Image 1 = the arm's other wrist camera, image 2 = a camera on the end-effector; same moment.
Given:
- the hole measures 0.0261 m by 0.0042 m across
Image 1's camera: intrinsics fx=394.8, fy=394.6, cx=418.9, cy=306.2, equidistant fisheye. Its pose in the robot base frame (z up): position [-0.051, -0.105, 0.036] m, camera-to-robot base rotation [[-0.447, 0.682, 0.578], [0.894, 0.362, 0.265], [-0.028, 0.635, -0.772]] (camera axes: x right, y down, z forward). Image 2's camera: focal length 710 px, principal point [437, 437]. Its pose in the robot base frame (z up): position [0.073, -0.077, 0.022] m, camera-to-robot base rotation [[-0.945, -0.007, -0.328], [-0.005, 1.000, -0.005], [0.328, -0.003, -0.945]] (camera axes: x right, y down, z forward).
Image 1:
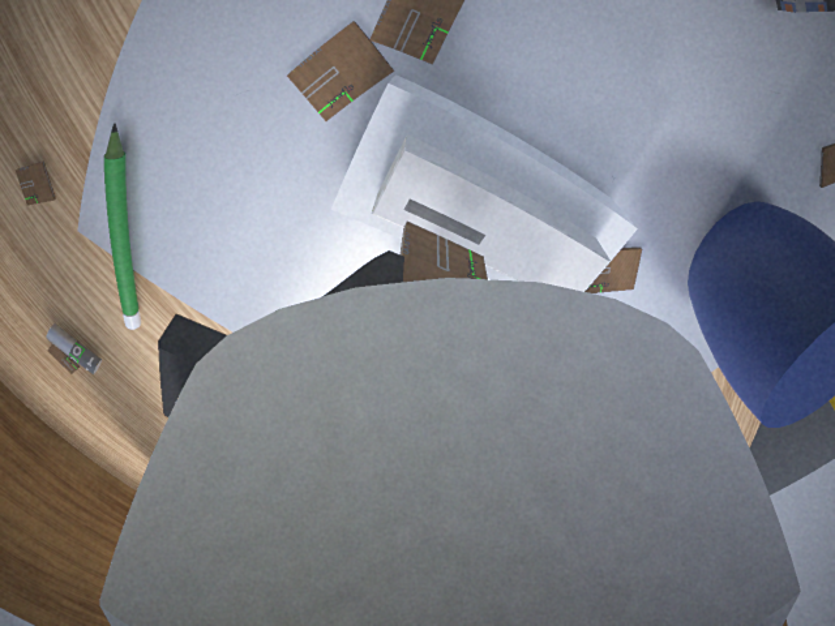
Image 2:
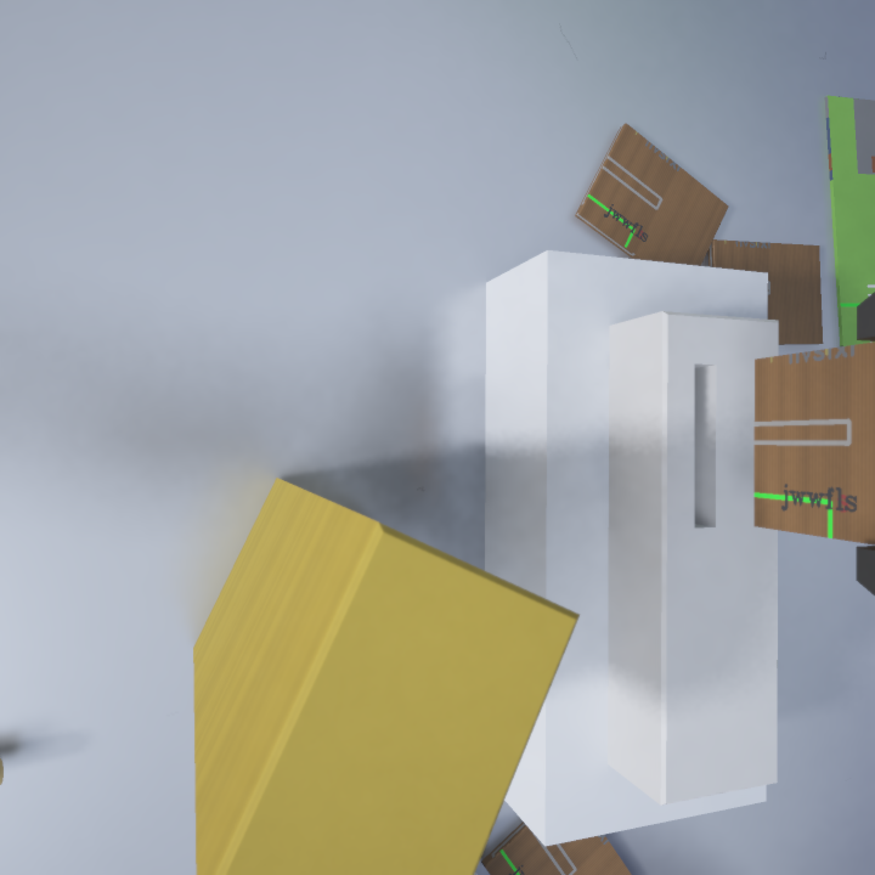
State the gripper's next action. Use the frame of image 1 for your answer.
It's lined up and straight, so push it straight in.
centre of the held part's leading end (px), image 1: [444, 241]
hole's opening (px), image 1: [445, 222]
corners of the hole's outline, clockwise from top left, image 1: [409, 198], [486, 234], [479, 245], [403, 209]
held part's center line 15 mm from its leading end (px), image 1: [446, 272]
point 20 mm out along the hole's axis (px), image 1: [447, 257]
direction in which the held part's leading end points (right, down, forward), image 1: [0.03, -0.64, 0.77]
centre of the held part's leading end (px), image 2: [759, 442]
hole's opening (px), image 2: [705, 446]
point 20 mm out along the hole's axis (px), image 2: [808, 447]
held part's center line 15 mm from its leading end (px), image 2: [850, 443]
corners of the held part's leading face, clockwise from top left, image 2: [753, 359], [765, 359], [764, 525], [753, 526]
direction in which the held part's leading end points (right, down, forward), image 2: [-0.32, 0.00, 0.95]
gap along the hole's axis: 11.6 mm
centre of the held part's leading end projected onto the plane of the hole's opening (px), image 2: [704, 442]
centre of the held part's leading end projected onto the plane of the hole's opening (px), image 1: [443, 222]
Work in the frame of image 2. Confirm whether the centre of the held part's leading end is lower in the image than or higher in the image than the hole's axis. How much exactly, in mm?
higher, 0.6 mm
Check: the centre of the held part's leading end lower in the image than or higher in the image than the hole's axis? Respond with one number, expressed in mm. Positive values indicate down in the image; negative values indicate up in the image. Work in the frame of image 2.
-0.6
